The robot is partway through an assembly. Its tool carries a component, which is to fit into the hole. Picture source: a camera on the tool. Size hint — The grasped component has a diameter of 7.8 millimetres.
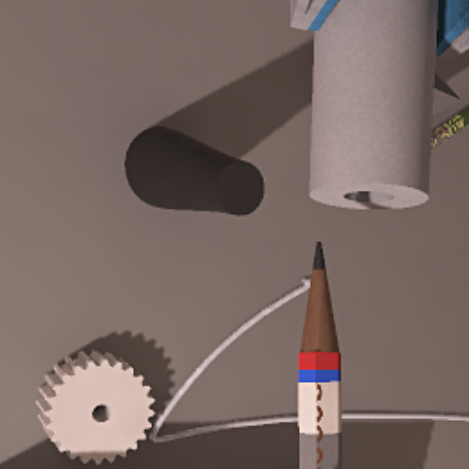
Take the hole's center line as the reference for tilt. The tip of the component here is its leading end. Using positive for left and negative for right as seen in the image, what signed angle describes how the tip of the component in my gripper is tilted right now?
2°
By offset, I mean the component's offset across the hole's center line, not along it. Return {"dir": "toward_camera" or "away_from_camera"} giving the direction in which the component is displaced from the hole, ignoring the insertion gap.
{"dir": "toward_camera"}
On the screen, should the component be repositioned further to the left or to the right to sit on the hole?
It should be repositioned further to the right.
